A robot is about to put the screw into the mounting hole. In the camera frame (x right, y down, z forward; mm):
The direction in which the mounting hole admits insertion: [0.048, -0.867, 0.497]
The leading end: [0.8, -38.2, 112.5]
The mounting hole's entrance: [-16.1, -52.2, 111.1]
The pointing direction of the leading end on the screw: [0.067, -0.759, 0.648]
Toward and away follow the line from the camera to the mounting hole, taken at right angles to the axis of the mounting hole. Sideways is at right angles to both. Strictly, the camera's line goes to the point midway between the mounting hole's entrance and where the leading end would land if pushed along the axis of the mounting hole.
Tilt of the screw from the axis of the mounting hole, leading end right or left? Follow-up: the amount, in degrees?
Right, 3°
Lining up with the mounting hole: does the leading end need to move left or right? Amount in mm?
Left, 18.6 mm
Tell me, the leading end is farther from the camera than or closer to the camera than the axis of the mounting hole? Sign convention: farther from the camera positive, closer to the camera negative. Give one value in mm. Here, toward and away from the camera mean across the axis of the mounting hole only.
5.2
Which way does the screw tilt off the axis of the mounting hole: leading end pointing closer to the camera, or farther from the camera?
Farther
